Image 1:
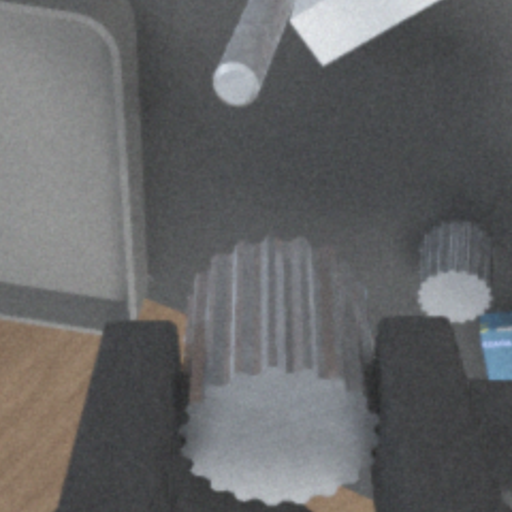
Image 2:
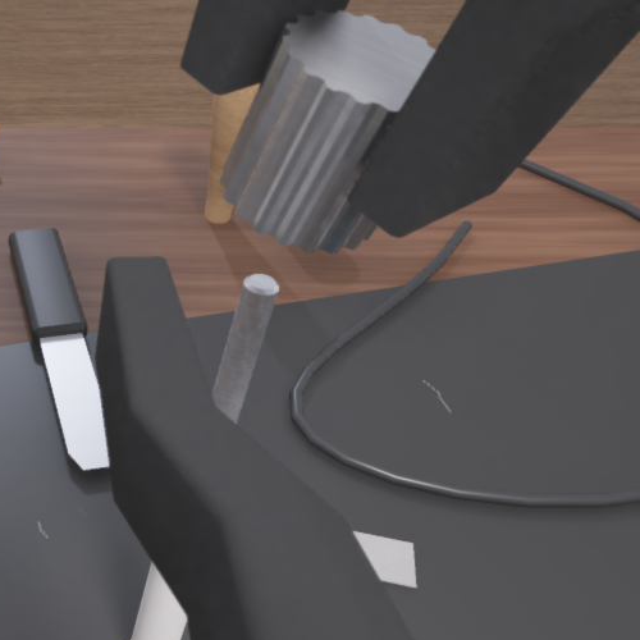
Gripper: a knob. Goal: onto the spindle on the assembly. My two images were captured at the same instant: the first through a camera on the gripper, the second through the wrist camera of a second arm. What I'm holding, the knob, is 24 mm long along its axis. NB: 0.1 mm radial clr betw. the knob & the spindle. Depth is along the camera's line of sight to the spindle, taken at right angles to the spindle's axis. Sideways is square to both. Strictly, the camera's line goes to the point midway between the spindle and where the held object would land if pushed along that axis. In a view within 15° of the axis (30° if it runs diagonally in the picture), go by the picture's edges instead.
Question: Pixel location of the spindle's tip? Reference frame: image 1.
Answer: (234, 87)
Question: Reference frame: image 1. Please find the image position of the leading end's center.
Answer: (278, 309)
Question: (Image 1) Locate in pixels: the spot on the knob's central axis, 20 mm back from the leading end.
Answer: (279, 418)
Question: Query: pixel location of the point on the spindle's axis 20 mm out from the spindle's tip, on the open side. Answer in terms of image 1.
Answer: (201, 164)
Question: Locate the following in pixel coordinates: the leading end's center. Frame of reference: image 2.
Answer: (296, 199)
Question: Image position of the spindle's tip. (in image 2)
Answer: (262, 281)
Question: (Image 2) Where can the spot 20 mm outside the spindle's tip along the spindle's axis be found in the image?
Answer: (290, 188)
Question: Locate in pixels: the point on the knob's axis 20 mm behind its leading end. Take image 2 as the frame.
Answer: (359, 83)
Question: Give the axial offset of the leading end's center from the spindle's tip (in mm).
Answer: 28 mm
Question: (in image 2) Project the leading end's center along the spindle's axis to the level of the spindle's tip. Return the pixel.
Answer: (252, 341)
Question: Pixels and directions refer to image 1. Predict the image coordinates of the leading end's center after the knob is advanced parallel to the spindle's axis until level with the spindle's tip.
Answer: (313, 189)
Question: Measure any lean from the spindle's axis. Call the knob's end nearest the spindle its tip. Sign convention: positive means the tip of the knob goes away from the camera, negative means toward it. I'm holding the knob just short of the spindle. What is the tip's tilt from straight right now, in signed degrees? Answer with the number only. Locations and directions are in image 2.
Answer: 6
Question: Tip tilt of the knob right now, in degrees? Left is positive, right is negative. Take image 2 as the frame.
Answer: +10°
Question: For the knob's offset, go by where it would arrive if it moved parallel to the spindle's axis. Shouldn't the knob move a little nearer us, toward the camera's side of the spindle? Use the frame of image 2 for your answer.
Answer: No
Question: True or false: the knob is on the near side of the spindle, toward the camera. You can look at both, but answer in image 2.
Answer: True
